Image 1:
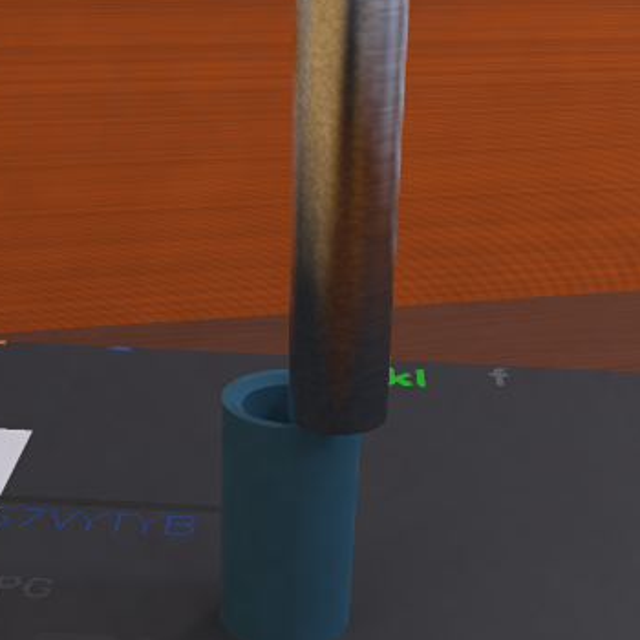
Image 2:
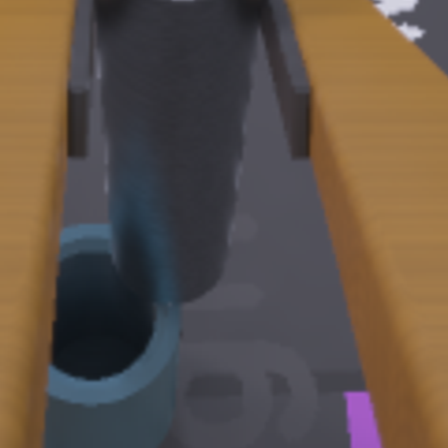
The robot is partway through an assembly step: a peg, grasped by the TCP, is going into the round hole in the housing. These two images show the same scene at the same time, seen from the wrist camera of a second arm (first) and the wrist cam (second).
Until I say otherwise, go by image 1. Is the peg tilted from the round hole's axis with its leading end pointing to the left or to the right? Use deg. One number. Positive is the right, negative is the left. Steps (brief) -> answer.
Leading end at [337, 413]
50 mm back along its center line: [346, 129]
If it were straight, that would be at [352, 130]
The difference has a component of 5.9 px to the left
At about 6.26 px/mm, that's 5.9 / 6.26 = 0.9 mm
Its upper end leans asin(0.9 / 50) = 1° that way, so its leading end points to the right
So: 1
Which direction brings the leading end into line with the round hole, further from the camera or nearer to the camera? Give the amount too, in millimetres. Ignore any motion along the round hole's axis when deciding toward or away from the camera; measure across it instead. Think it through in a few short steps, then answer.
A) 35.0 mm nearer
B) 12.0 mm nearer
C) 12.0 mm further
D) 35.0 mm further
Image 1: leading end at [337, 413], round hole at [292, 397]
Image 2: leading end at [170, 244], round hole at [92, 311]
Let g be the gap along the axis, d the offset away from image 1's camera, and s the offset to the right in image 1
s ≈ 8.4 mm
In image 1 it looks -2.5 mm out along the axis: 0.91 g + 0.42 d - 0.01 s = -2.5
In image 2 it looks 12.4 mm across the axis (right is positive): -1.0 d + 0.05 s = 12.4
Solving: g = 2.9 mm, d = -12.0 mm
So: C
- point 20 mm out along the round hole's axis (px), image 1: [295, 296]
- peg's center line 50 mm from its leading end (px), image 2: [174, 118]
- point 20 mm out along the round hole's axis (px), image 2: [88, 267]
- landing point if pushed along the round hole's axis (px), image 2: [170, 251]
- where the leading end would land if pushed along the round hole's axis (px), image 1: [336, 427]
